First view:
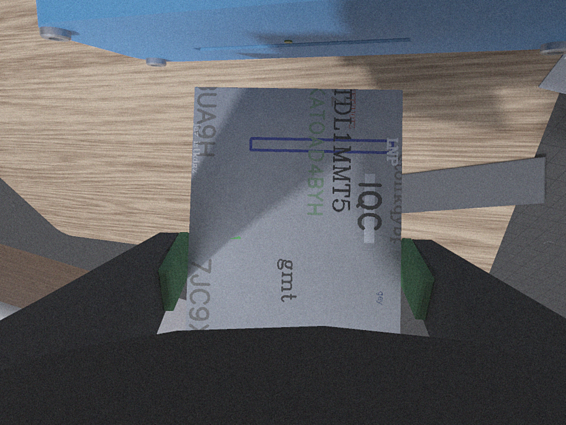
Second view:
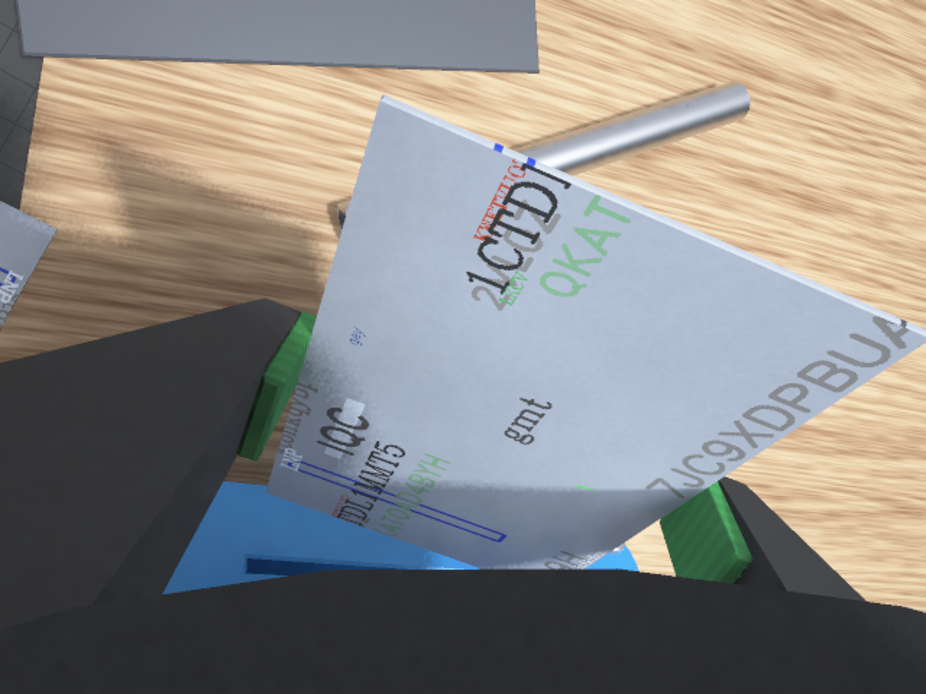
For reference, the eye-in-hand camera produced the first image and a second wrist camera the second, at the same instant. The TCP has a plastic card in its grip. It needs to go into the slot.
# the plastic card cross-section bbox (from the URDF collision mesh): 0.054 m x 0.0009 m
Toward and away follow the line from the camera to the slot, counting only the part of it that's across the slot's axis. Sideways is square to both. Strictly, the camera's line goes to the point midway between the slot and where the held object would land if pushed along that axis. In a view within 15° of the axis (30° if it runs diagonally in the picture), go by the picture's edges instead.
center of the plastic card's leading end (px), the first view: (297, 88)
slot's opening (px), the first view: (294, 44)
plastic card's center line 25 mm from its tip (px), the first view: (295, 184)
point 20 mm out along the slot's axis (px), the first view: (291, 125)
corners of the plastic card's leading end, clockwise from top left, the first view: (199, 86), (397, 89), (396, 90), (200, 87)
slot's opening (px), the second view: (399, 574)
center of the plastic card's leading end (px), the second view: (411, 542)
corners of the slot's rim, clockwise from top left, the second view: (247, 556), (530, 576), (533, 589), (246, 571)
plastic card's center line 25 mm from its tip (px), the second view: (455, 488)
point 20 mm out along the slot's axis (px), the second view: (437, 512)
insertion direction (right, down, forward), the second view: [-0.37, 0.71, 0.60]
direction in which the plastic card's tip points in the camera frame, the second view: [-0.32, 0.53, 0.78]
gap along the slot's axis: 10.7 mm
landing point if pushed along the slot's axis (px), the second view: (392, 573)
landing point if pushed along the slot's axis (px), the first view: (299, 44)
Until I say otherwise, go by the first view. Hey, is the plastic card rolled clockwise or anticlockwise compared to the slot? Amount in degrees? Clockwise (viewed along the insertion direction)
17° clockwise
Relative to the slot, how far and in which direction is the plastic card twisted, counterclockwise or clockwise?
It's twisted 17° clockwise.
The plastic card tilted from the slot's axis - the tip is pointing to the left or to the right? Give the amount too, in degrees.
1° left
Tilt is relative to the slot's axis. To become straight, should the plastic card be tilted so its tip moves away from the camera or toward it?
It should be tilted so its tip moves toward the camera.
